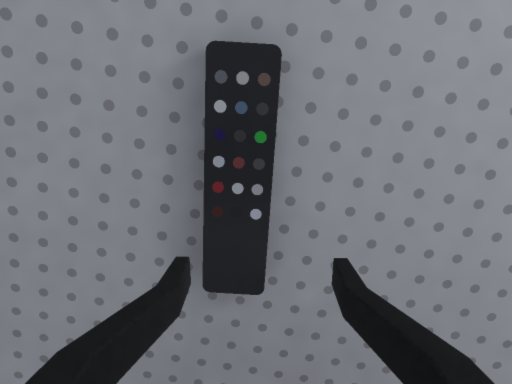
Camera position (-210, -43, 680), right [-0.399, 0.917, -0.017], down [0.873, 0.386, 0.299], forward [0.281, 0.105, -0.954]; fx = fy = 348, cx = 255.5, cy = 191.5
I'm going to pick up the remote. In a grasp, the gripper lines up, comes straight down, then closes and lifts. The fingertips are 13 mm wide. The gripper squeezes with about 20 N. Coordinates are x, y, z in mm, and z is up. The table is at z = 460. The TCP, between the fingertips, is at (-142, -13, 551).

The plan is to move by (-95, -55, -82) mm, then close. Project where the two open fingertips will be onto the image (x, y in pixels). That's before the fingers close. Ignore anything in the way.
(185, 16) and (293, 16)

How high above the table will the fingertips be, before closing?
10 mm

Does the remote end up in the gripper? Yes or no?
No

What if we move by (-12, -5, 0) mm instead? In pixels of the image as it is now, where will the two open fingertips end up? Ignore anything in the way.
(189, 242) and (335, 243)

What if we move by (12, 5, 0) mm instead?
(190, 297) and (329, 298)

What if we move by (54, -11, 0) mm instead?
(127, 356) and (256, 358)

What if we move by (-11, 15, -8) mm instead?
(235, 253) and (372, 254)
